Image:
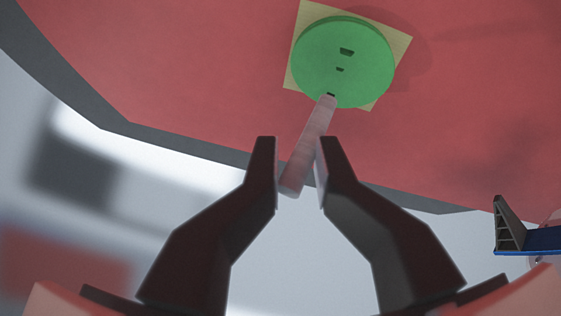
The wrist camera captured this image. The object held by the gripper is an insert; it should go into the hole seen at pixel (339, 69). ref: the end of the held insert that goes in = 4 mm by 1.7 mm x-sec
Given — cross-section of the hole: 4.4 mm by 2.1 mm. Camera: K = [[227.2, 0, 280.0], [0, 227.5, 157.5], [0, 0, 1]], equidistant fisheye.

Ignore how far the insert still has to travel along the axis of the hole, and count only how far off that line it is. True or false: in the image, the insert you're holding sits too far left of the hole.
True
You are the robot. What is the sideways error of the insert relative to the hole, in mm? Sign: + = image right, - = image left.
-3.9 mm
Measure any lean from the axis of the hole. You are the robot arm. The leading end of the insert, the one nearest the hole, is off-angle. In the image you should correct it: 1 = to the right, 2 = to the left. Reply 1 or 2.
2
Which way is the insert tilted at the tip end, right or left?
Right
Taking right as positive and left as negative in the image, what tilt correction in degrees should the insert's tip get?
-12°
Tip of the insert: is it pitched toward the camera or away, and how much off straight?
Away, 4°
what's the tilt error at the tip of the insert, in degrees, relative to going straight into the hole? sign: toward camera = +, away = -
-4°
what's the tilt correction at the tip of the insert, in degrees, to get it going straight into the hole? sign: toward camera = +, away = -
+4°
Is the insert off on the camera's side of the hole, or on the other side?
the other side
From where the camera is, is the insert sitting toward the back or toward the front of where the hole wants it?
back
